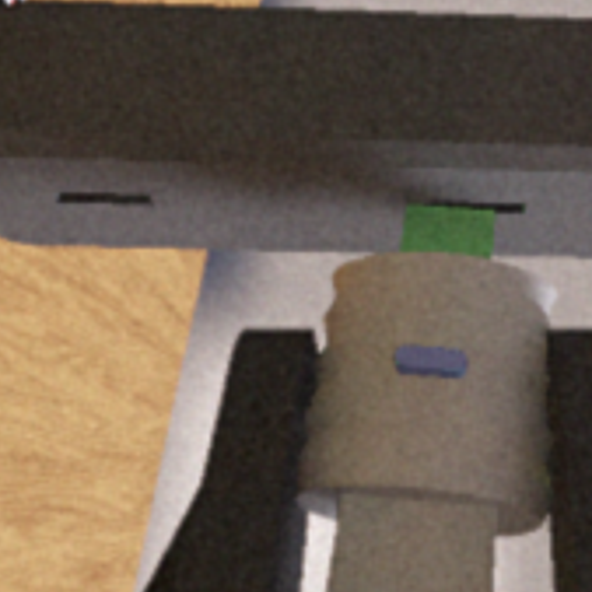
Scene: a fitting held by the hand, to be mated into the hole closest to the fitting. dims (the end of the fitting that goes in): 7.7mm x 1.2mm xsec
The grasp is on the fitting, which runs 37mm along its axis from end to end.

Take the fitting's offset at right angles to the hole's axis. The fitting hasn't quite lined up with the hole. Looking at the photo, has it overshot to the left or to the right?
It has overshot to the left.
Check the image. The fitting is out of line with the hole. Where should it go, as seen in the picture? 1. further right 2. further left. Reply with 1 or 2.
1
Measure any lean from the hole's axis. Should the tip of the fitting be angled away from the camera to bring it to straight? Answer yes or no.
no
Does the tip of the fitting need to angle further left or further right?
Further left
